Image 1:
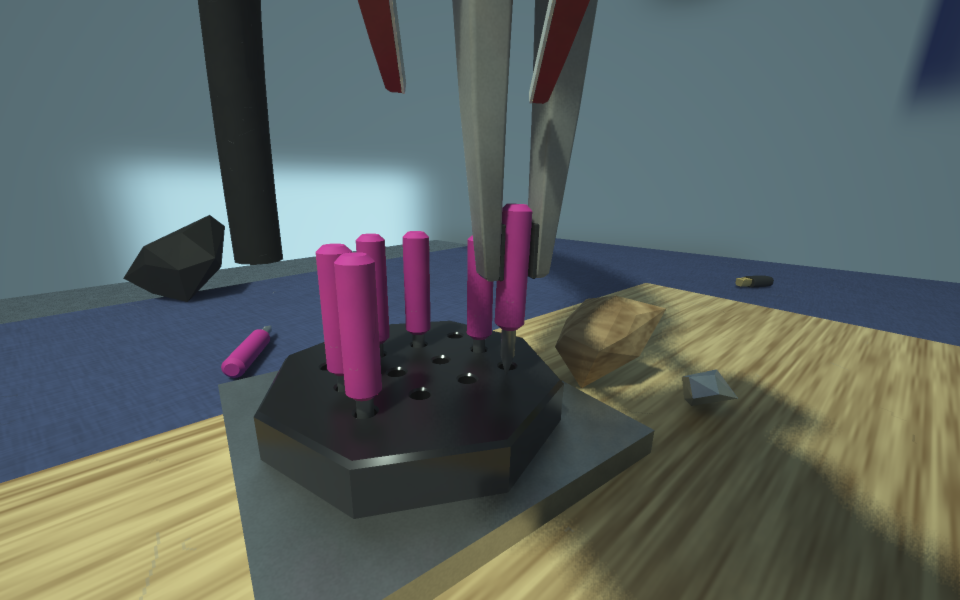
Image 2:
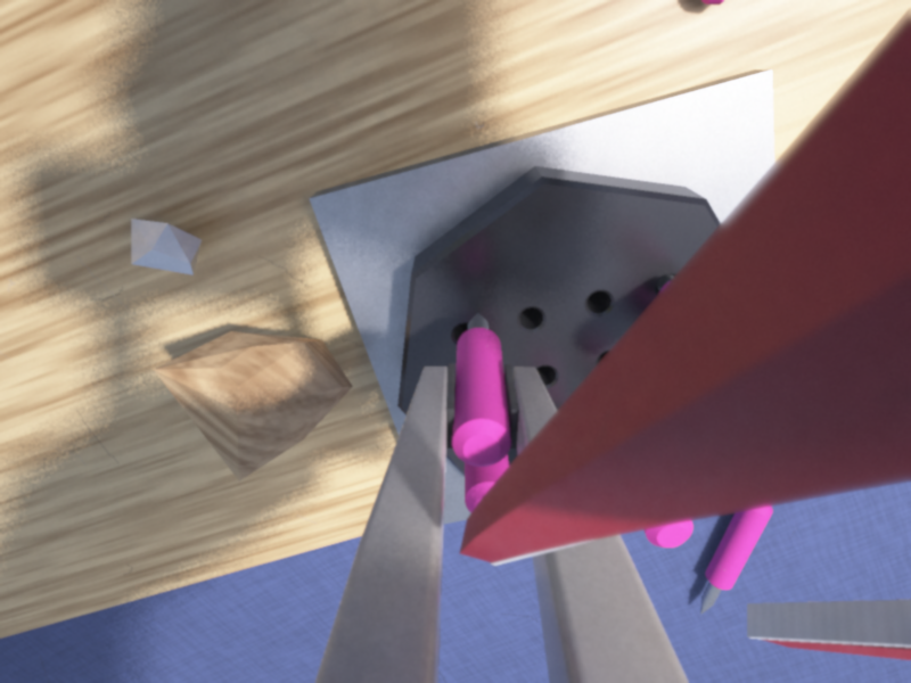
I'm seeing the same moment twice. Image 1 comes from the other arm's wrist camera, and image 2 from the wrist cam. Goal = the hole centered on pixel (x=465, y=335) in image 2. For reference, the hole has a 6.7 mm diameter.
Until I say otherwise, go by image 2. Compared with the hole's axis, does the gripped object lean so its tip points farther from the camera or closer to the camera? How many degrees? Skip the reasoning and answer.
0.3° farther
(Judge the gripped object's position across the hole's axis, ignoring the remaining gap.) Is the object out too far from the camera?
No
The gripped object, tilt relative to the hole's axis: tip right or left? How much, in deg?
1.0° right
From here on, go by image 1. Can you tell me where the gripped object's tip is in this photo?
(506, 373)
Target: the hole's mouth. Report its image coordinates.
(507, 365)
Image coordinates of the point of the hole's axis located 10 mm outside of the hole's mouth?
(508, 341)
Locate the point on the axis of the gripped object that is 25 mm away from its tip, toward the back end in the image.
(510, 310)
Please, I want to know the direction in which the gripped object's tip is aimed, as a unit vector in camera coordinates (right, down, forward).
[-0.04, 0.96, 0.28]
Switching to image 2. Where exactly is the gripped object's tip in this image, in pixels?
(478, 314)
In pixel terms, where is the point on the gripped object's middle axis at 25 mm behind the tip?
(479, 355)
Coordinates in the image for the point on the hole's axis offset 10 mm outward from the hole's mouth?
(465, 351)
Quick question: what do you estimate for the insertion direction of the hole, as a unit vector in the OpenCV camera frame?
[0.01, -0.44, 0.90]
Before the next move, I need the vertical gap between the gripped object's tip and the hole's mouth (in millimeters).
0.2
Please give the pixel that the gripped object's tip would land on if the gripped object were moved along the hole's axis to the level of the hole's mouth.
(478, 313)
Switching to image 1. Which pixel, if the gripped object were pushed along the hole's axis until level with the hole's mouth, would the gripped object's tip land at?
(506, 374)
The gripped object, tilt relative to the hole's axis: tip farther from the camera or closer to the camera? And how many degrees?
0.2° closer
